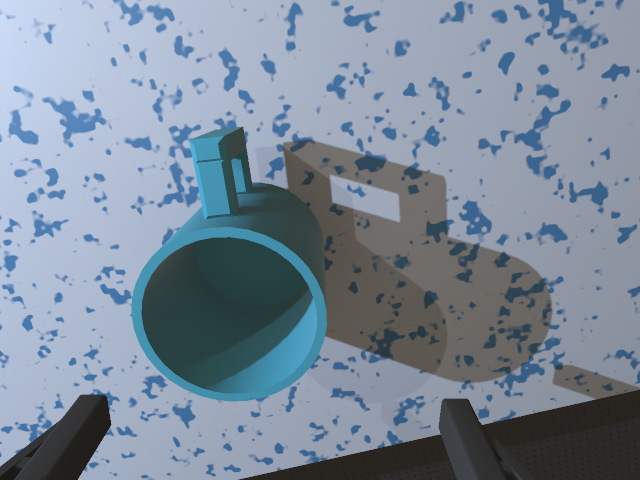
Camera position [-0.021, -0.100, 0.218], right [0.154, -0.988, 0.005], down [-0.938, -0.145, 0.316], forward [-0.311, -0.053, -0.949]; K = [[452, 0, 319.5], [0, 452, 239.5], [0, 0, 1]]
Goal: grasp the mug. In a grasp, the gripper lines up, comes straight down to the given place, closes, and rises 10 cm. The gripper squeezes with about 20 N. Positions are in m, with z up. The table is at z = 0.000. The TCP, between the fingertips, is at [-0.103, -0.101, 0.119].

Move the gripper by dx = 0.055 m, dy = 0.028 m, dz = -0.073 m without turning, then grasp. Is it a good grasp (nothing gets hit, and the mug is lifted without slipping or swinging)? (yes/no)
yes

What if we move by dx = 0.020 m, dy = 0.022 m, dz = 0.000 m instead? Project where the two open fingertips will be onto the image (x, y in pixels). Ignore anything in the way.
[19, 332] and [371, 336]

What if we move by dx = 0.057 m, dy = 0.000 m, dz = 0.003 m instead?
[105, 202] and [505, 208]
